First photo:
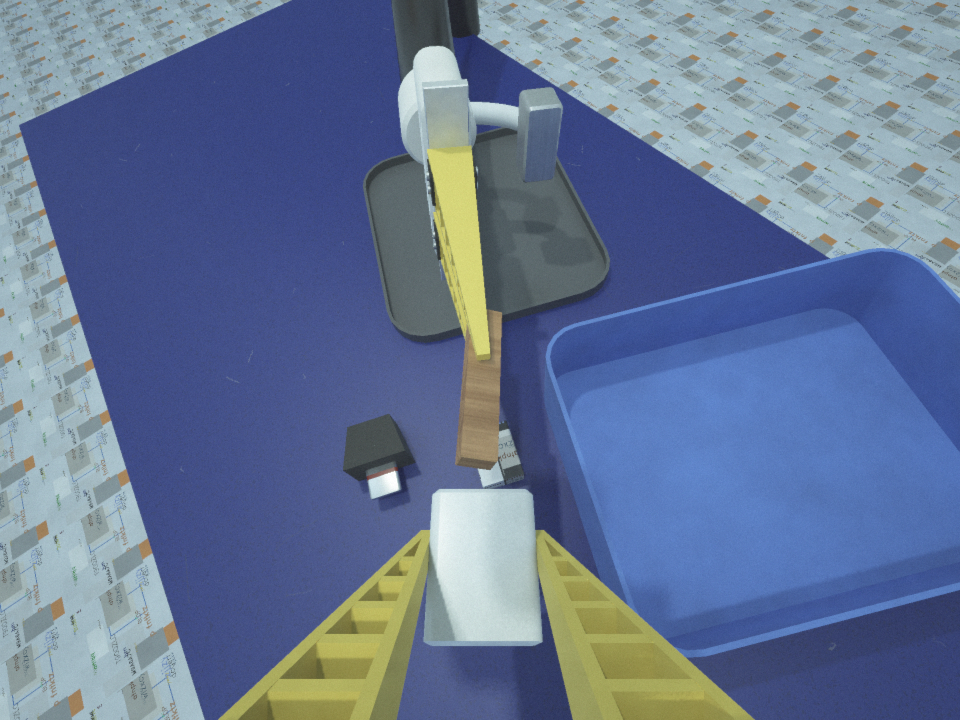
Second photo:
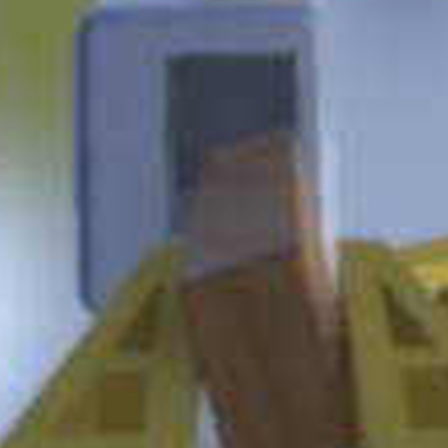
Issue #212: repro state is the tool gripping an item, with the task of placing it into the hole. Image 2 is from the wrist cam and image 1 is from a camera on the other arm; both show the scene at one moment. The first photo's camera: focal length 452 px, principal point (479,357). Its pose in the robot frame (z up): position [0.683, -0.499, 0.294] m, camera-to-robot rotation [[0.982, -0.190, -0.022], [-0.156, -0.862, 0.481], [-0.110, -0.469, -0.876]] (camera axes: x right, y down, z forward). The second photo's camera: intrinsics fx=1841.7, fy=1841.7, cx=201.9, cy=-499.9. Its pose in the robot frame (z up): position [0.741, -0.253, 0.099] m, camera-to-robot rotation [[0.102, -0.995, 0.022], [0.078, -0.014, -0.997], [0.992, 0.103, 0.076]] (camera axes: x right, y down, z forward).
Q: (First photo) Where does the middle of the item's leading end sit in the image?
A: (476,463)
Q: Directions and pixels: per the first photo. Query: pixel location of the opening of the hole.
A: (488,498)
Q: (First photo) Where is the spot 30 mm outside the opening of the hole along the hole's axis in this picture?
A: (487,423)
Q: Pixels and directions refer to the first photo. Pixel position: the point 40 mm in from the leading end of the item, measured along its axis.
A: (481,373)
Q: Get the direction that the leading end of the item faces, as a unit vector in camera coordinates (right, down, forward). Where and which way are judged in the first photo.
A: [-0.05, 0.81, -0.58]
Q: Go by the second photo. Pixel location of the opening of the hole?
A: (231,144)
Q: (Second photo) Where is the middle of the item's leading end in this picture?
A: (267,204)
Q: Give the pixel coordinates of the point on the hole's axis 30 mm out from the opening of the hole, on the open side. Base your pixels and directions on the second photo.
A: (228,198)
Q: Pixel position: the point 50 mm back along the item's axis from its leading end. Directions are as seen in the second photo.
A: (267,300)
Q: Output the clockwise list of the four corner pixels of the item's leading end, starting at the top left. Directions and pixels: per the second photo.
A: (212,154), (287,132), (322,254), (246,277)
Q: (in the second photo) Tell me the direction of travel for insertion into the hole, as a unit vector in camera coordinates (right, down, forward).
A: [0.02, 0.17, 0.99]
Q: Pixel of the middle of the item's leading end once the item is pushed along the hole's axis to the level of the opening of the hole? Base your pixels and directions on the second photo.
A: (266,183)
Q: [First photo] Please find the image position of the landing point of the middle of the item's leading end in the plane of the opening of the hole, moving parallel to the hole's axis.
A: (476,494)
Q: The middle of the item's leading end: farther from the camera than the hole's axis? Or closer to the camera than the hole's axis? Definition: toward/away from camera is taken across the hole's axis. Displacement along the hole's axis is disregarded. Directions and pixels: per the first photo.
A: Closer
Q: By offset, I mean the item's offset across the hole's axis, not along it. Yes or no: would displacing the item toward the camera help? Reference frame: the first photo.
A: No
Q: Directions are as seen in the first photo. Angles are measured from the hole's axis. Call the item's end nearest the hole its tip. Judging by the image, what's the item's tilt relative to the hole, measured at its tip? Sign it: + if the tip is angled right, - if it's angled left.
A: -3°
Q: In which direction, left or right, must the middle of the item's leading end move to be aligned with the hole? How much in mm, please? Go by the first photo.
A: Right, 4.3 mm
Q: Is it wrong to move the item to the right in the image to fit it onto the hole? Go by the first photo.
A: No
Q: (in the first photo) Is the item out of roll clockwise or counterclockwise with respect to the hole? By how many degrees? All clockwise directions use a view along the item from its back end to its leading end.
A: Counterclockwise, 15°
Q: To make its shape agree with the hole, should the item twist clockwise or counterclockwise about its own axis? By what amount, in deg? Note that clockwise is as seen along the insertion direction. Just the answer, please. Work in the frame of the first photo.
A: Clockwise, 15°
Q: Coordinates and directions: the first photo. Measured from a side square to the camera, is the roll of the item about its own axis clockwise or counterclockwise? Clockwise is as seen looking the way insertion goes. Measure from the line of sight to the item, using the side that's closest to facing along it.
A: Counterclockwise
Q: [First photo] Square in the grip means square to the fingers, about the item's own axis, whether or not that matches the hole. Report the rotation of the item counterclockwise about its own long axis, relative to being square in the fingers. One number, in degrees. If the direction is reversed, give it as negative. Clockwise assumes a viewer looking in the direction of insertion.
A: 15
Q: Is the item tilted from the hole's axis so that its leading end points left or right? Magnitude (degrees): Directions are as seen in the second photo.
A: Right, 1°
